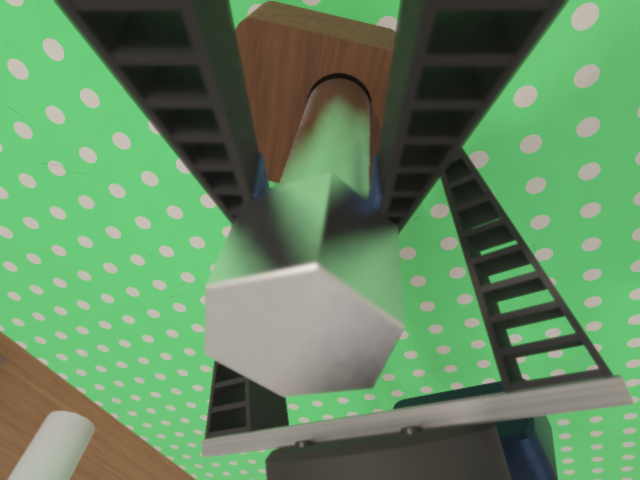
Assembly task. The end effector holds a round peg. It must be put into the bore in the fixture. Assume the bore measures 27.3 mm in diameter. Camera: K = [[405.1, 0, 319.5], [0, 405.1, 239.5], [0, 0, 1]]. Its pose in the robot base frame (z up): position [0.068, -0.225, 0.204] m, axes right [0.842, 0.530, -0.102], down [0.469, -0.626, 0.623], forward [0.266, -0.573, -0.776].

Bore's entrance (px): (338, 107)
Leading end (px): (338, 110)
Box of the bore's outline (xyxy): [306, 73, 371, 137]
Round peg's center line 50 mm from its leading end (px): (327, 170)
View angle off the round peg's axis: 21°
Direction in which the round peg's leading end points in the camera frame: [0.10, -0.62, 0.77]
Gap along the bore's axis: 2.6 mm
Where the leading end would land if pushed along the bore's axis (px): (338, 108)
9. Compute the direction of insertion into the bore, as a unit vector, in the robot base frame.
[0.00, 0.00, -1.00]
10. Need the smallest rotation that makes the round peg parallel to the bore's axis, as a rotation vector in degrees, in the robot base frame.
[0, 0, 0]
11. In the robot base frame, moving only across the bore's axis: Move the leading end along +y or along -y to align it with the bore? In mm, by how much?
+y, 0.5 mm
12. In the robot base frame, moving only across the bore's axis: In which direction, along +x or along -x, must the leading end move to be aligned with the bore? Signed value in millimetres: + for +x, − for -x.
-0.3
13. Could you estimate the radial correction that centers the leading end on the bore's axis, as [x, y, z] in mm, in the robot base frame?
[-0.3, 0.5, 0.0]
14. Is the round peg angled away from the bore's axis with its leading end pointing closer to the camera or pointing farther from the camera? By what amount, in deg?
0°
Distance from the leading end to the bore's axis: 0.6 mm
